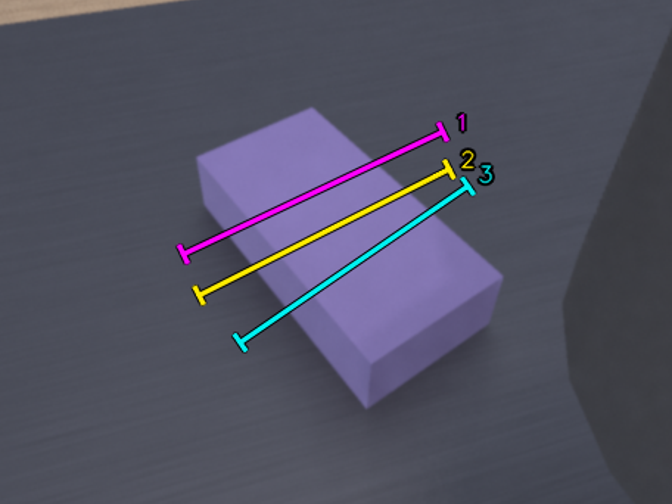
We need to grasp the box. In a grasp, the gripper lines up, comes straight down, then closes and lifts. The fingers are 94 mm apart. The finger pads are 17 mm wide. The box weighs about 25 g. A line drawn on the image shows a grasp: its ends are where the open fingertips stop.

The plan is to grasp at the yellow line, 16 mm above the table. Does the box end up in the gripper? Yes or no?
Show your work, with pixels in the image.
Open fingertips: [199, 295] and [449, 169]
Way in: clear.
The fingers overlap it by 7 mm from their tips.
Width at the pads: 46 mm
Once gripped, the pads press on it head-on.
Weight: about 25 g
Center of mass: [335, 236], 0 mm horizontally from the middle of where it's gripped
The pads can hold that.
Answer: Yes
